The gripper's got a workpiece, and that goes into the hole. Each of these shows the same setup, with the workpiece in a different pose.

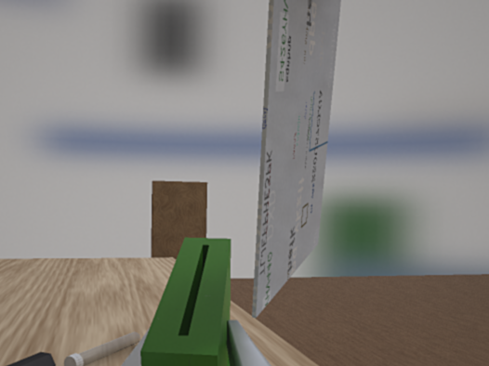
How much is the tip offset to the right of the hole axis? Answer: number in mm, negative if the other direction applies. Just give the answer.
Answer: 24.6
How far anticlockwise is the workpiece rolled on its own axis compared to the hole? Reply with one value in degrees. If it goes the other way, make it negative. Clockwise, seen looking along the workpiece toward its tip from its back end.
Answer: -21
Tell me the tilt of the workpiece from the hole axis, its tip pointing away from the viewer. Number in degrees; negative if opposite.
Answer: -1
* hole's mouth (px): [196, 281]
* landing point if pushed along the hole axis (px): [290, 282]

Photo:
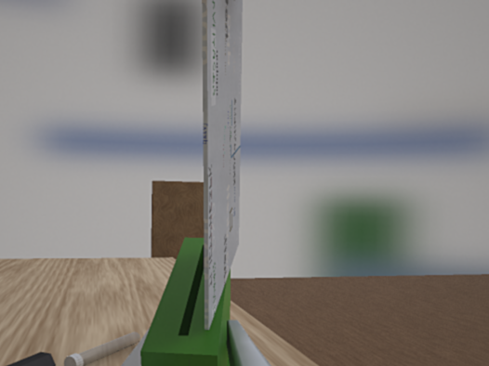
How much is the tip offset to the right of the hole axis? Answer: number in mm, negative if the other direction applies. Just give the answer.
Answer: 7.5
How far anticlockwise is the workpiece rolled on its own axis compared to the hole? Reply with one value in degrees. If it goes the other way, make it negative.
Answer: -6
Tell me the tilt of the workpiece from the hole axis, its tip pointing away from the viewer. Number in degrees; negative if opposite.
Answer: 0
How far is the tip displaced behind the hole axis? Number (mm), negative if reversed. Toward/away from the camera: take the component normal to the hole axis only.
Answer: 0.9
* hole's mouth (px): [196, 281]
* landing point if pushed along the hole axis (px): [225, 279]

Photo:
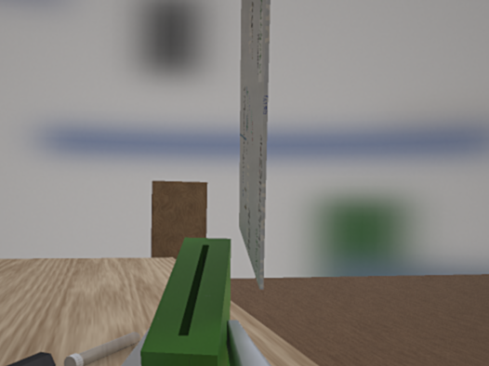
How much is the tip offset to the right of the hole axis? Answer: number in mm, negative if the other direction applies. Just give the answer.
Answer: 14.3
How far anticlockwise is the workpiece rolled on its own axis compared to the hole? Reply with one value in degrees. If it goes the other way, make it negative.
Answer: 6
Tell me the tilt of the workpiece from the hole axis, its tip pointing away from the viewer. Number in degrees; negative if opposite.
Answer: -3
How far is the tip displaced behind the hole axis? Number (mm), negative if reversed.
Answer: 12.7
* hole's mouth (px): [196, 281]
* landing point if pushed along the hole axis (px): [248, 263]

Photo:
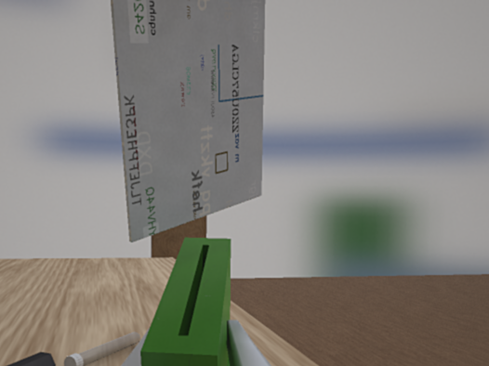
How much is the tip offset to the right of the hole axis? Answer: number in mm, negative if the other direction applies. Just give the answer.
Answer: 2.2
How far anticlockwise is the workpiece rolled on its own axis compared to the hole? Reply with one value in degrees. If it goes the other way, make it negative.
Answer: -38
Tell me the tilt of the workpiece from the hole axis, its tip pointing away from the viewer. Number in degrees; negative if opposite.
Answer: 2
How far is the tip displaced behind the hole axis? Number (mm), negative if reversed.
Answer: 15.2
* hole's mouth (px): [196, 281]
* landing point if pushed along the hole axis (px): [204, 259]

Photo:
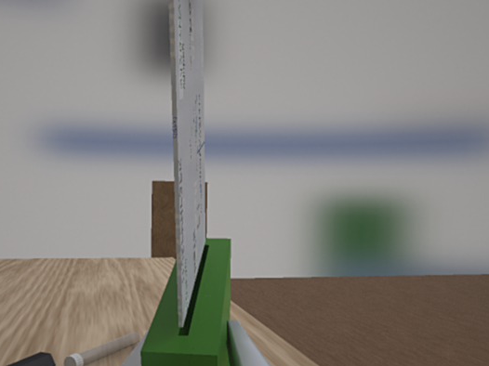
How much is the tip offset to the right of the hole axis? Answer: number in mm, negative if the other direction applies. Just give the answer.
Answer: -0.5
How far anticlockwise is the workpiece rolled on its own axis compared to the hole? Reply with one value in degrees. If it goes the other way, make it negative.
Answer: 0
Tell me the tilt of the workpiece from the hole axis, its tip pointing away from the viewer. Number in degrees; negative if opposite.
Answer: 0
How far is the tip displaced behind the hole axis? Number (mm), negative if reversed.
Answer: 0.1
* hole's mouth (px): [196, 281]
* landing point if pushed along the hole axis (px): [194, 280]

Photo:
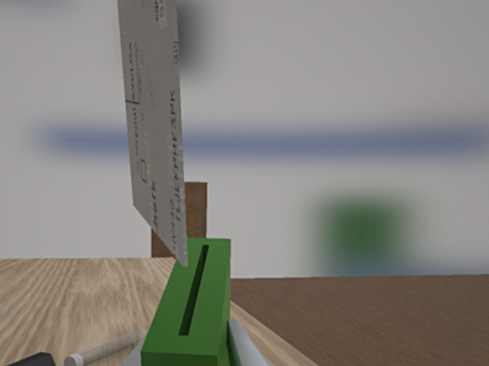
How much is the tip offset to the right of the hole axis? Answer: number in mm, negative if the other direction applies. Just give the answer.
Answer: -10.6
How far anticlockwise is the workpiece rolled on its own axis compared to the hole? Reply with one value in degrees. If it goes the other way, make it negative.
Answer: 24
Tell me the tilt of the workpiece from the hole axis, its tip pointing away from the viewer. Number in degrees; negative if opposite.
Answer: -1
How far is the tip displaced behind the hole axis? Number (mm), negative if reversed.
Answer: 0.8
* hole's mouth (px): [196, 281]
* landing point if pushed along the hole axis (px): [157, 281]

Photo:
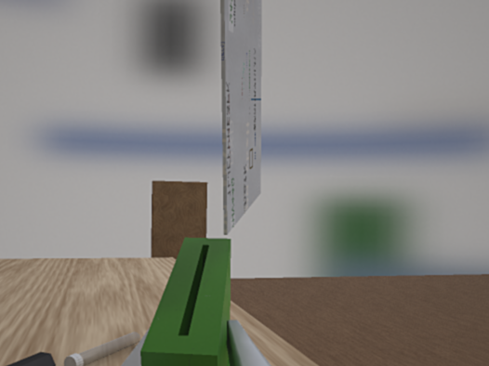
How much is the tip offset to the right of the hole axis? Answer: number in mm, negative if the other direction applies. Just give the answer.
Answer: 13.5
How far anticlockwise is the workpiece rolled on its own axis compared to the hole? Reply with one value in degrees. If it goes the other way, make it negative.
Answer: -10
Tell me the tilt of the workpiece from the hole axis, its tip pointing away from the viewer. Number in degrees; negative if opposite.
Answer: -4
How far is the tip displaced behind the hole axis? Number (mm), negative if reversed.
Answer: 18.7
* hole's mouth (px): [196, 281]
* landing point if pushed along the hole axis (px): [244, 255]

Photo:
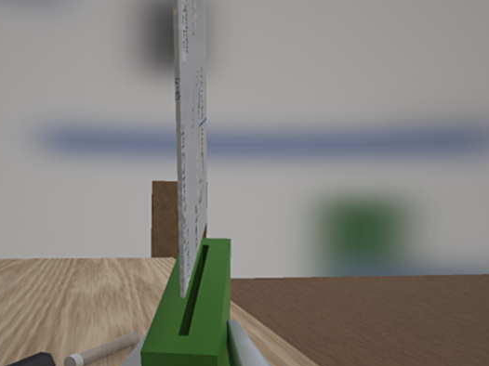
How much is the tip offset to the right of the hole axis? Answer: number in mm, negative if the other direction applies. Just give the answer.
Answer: 0.0
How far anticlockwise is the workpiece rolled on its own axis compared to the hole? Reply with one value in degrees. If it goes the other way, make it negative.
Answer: 0
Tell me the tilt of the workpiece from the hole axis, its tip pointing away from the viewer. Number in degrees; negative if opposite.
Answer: 0
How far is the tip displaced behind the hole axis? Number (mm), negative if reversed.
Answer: 0.0
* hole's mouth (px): [196, 281]
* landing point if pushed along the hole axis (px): [196, 281]
